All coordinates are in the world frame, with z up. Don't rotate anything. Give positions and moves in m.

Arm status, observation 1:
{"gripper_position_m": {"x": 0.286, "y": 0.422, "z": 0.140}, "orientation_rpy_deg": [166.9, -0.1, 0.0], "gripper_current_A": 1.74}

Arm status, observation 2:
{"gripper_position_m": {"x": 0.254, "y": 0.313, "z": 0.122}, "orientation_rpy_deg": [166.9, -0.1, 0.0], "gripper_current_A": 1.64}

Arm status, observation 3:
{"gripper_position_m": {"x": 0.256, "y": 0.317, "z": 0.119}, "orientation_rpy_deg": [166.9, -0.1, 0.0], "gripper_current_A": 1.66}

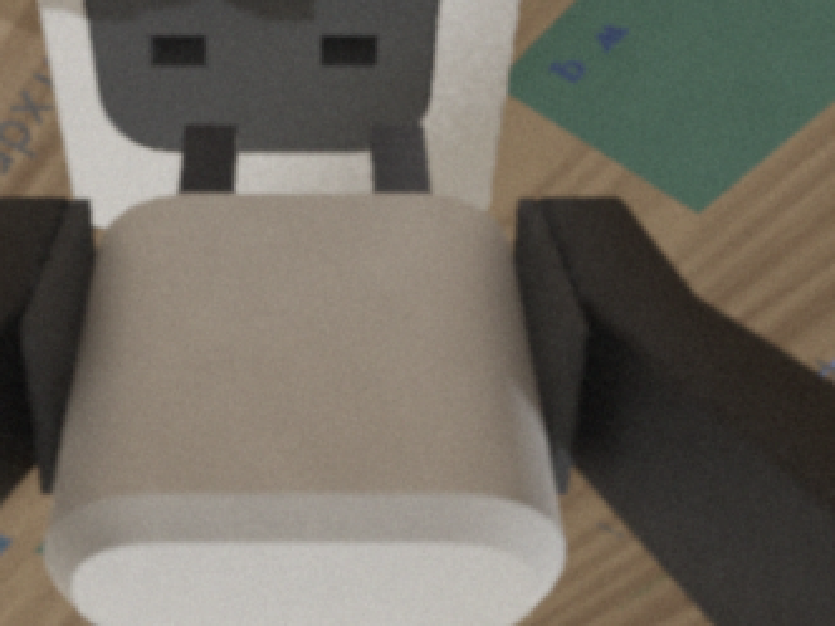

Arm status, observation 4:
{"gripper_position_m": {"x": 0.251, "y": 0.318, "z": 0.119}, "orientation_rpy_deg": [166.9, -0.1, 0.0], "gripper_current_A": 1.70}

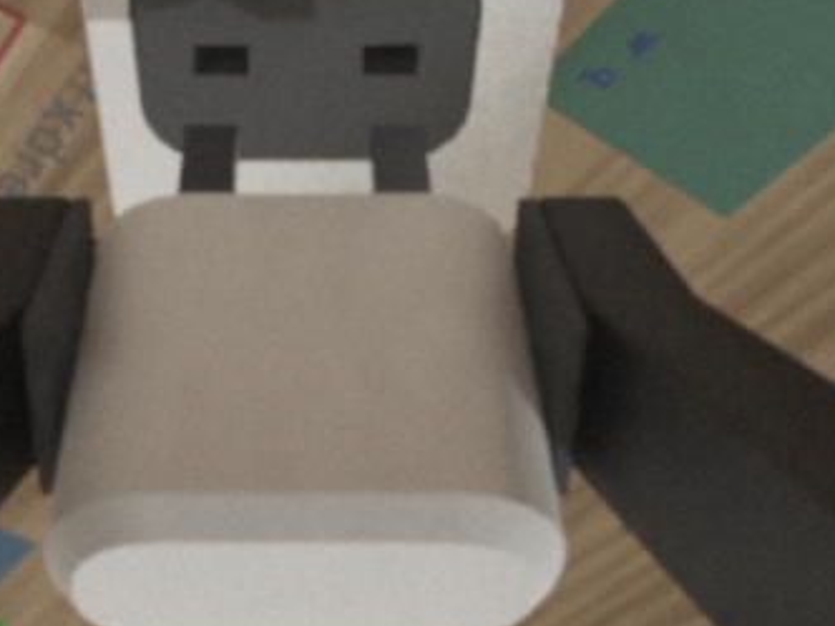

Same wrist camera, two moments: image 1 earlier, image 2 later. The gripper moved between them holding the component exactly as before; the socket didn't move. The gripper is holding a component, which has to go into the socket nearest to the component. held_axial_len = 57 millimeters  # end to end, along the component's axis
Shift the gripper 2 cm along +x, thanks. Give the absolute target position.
{"x": 0.271, "y": 0.318, "z": 0.119}
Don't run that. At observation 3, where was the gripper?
{"x": 0.256, "y": 0.317, "z": 0.119}
